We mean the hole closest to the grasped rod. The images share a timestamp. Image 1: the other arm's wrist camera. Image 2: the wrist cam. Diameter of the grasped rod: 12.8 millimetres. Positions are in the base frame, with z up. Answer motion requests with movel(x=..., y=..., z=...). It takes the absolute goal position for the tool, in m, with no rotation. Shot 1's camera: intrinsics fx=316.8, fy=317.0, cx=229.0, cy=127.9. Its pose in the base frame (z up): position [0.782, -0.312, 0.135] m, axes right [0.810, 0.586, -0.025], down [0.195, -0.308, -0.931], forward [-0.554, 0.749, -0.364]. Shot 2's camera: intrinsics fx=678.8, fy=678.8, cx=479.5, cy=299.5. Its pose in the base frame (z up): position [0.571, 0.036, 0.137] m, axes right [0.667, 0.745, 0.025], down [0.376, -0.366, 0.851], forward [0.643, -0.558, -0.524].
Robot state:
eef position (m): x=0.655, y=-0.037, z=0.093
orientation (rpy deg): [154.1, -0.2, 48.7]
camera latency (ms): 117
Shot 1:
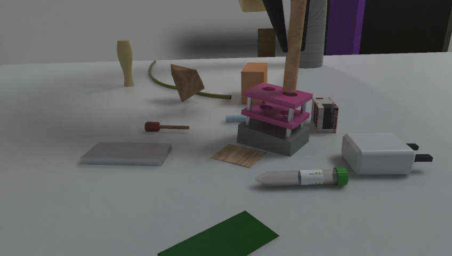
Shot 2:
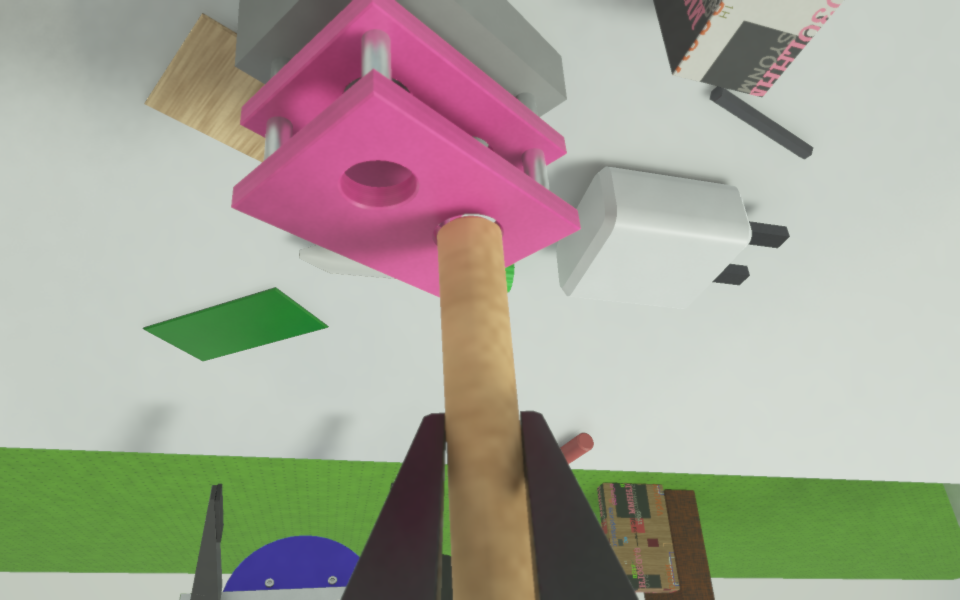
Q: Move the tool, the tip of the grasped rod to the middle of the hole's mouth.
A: movel(x=0.658, y=-0.040, z=0.092)
